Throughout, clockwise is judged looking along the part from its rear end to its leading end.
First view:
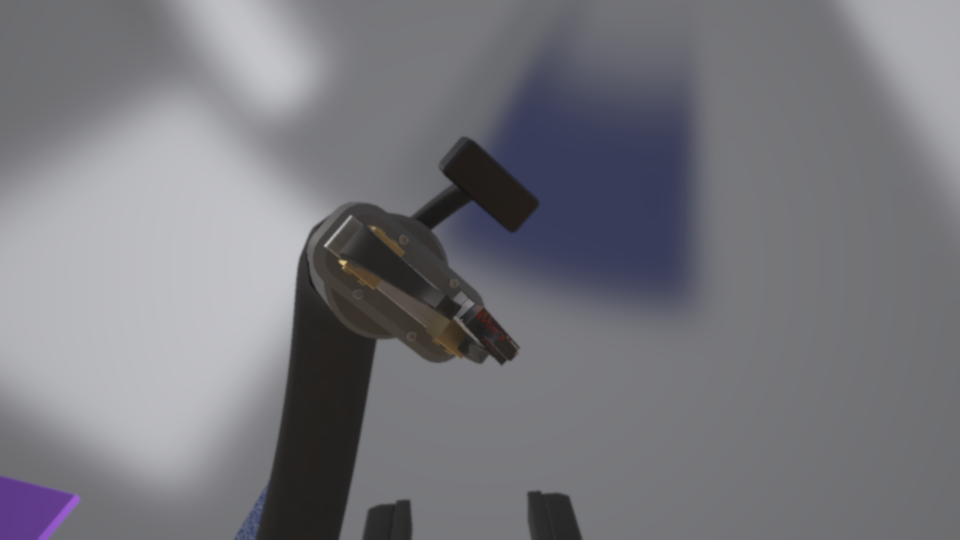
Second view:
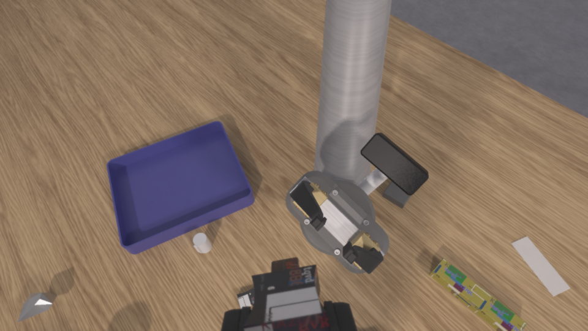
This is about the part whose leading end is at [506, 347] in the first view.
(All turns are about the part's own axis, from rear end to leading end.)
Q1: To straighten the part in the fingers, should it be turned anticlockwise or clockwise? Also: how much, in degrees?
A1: Clockwise, 7°
